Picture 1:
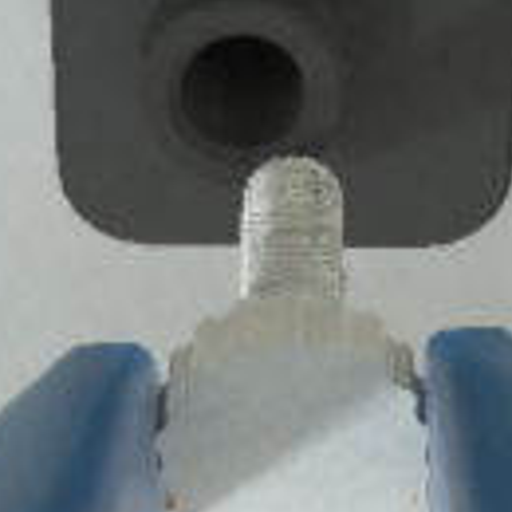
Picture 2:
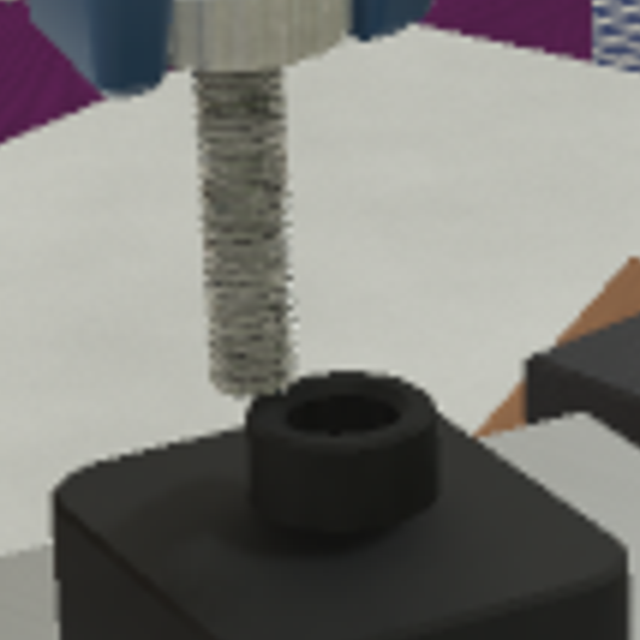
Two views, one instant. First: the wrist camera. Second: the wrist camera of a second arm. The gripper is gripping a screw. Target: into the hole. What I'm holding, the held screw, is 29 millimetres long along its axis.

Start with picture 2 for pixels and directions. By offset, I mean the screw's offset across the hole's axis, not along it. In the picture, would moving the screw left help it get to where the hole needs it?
No
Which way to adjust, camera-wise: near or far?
Near.
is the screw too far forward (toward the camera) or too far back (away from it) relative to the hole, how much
too far back, 4.5 mm
